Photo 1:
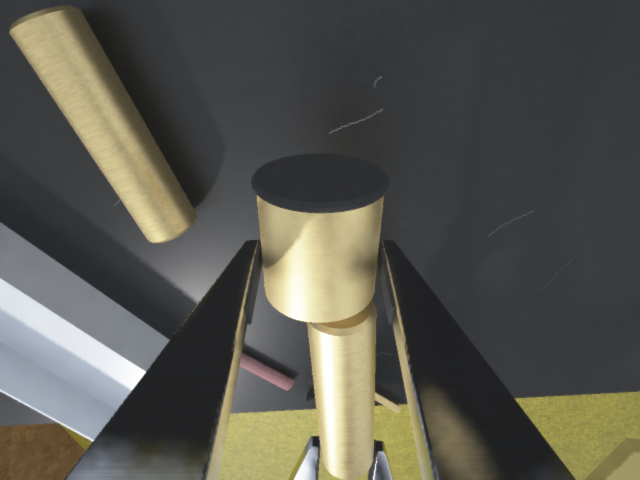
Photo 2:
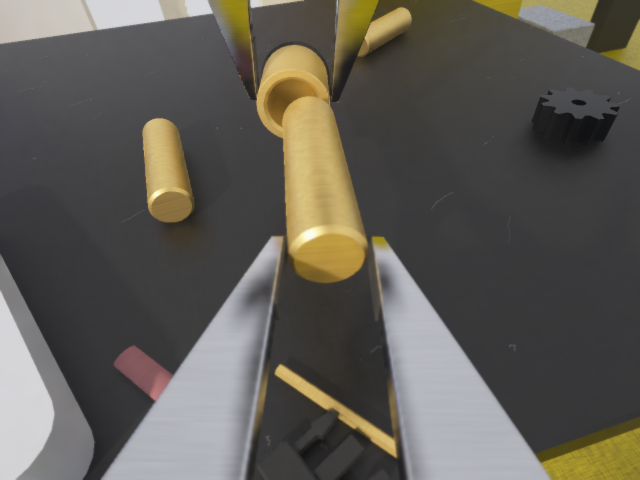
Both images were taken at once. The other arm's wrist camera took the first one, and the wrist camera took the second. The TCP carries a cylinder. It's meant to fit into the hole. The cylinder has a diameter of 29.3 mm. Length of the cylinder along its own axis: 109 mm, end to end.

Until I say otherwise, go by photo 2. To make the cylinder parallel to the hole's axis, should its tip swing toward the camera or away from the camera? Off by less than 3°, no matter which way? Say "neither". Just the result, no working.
neither
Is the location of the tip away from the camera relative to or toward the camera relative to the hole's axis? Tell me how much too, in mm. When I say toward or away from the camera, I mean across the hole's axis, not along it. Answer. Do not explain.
1.6 mm away
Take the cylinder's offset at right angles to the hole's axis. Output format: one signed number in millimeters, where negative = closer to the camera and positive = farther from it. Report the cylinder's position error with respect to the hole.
1.6
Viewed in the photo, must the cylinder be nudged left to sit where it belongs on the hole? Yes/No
Yes
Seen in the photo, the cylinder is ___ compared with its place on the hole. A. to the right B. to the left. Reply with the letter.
A
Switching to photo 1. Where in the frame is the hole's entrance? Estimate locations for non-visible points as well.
[319, 285]
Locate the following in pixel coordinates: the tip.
[340, 306]
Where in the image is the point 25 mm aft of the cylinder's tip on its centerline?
[342, 349]
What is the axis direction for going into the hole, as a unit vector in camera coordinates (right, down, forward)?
[0.01, -0.86, -0.51]
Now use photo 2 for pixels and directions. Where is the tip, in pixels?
[308, 120]
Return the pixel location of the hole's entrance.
[293, 107]
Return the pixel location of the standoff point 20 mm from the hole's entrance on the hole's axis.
[292, 122]
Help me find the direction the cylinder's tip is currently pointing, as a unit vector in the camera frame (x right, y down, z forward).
[-0.09, -0.68, 0.72]
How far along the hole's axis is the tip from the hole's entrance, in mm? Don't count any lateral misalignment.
12.7 mm
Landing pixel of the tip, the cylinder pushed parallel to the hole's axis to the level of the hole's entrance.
[308, 110]
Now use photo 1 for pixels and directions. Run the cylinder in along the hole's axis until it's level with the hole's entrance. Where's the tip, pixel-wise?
[341, 282]
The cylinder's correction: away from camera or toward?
Toward the camera.
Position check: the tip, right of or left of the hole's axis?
right
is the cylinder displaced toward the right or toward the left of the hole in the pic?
toward the right
